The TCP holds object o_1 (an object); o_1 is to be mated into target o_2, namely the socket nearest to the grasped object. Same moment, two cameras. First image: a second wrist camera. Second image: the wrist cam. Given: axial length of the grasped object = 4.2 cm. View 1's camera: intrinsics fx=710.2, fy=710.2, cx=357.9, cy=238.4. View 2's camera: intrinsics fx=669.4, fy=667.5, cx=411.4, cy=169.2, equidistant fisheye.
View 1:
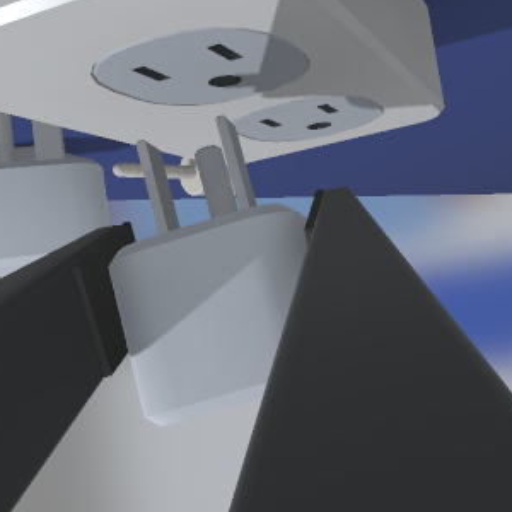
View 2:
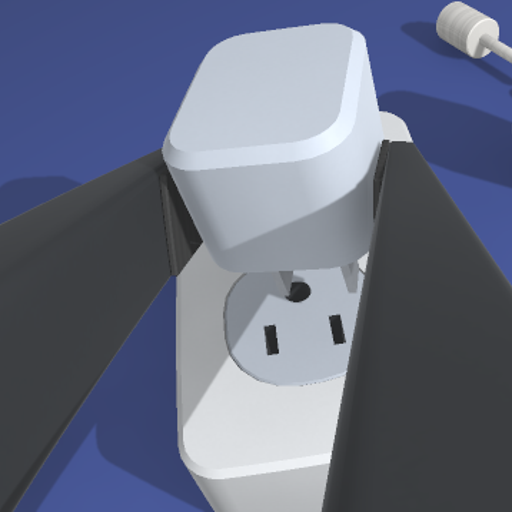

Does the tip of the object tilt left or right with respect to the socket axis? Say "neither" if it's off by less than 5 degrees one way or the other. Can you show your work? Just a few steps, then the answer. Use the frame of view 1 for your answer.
Tip at (196, 140)
30 mm back along its center line: (244, 319)
If it were straight, that would be at (222, 324)
The difference has a component of 22.3 px right
At about 6.45 px/mm, that's 22.3 / 6.45 = 3.5 mm
Its back end leans asin(3.5 / 30) = 7° that way, so its tip points left
=> Left

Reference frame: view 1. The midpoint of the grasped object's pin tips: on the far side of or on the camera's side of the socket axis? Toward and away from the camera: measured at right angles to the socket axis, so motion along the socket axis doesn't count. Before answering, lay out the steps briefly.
View 1: tip at (196, 140), socket at (206, 72)
View 2: tip at (323, 261), socket at (300, 314)
Let g be the gap along the axis, d the offset away from view 1's camera, and s the offset to the right in view 1
s ≈ -2.9 mm
In view 1 it looks 10.6 mm out along the axis: 0.94 g + 0.33 d = 10.6
In view 2 it looks 6.1 mm across the axis (right is positive): 0.51 d - 0.86 s = 6.1
Solving: g = 8.8 mm, d = 7.1 mm
=> Far side

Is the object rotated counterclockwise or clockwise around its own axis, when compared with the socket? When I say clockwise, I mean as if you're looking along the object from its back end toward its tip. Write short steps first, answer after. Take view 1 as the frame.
Across its tip, its midline runs from (155, 153) to (238, 128)
Matched to the socket, that would run from (160, 155) to (233, 125)
So it's rolled about 15° clockwise
=> Clockwise

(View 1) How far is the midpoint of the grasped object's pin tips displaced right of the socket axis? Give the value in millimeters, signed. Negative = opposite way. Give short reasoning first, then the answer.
Tip at (196, 140), socket at (206, 72)
Gap along the axis ≈ 8.8 mm
Pushed straight in, it lands at (189, 88)
Its miss has a component of 18.8 px left
Scale that way ≈ 6.42 px/mm
Offset = 18.8 / 6.42 = 2.9 mm
=> -2.9

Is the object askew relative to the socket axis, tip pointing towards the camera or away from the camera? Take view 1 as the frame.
Away

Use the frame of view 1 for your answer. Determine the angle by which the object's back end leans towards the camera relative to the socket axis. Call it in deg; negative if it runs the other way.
4
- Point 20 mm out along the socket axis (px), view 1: (223, 199)
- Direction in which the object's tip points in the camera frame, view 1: [-0.28, -0.95, 0.13]
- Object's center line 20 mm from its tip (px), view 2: (298, 185)
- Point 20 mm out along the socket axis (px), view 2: (288, 242)
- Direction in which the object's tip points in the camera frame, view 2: [0.13, 0.74, 0.66]
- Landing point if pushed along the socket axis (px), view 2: (327, 291)

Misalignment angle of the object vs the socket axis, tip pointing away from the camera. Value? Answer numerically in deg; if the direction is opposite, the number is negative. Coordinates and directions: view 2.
1
